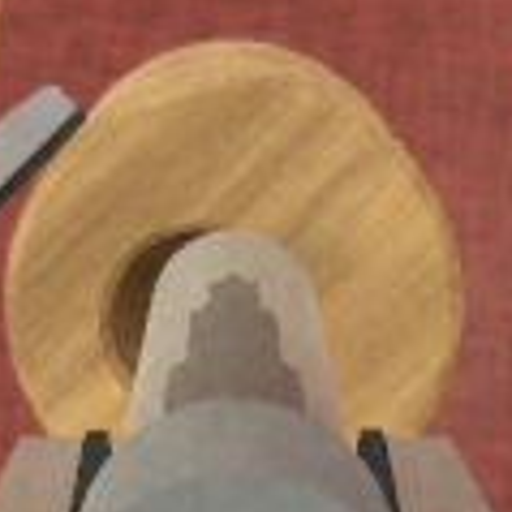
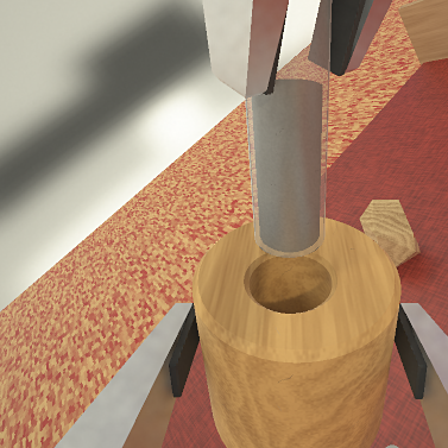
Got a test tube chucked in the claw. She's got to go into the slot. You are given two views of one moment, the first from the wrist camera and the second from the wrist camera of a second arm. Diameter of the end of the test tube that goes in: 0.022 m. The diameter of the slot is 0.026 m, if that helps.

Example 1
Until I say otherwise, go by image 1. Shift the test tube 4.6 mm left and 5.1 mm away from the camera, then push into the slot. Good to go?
Yes. It's already straight, so go ahead.
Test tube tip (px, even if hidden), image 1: (233, 309)
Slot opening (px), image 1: (199, 323)
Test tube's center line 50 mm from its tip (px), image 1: (234, 454)
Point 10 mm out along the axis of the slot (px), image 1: (198, 345)
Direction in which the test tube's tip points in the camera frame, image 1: [0.02, -0.03, 1.00]
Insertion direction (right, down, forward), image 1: [0.02, -0.03, 1.00]
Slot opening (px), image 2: (290, 277)
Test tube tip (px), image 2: (289, 237)
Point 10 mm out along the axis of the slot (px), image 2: (290, 251)
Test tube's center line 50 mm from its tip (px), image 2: (286, 77)
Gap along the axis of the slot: 10.1 mm
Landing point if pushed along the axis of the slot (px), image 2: (290, 262)
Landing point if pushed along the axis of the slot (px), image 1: (233, 289)

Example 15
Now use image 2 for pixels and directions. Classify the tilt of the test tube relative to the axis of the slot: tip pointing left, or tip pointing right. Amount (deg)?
0 deg
